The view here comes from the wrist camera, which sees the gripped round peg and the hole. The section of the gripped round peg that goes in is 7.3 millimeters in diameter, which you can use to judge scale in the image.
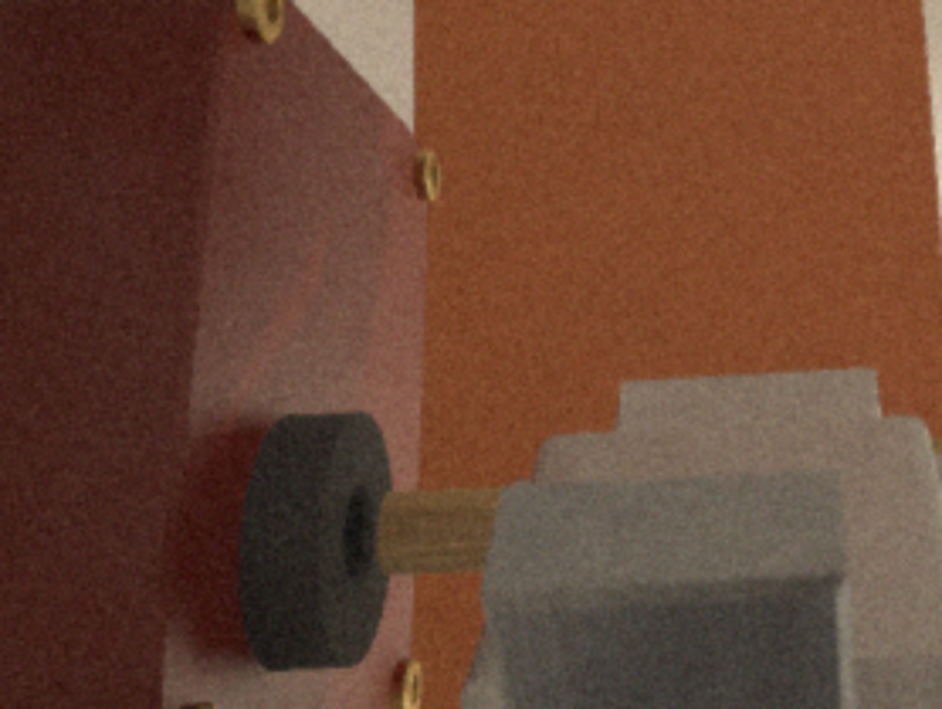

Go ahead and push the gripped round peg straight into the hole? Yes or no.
Yes. It's lined up and straight, so guide it straight in.
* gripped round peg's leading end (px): [388, 533]
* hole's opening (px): [359, 535]
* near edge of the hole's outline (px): [346, 536]
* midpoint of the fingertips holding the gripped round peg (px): [757, 491]
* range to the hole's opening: 14.3 cm
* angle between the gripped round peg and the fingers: 90.0°
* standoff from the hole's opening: 2.8 mm
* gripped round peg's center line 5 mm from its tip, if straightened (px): [442, 530]
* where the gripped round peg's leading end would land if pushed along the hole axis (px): [359, 534]
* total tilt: 0.4°
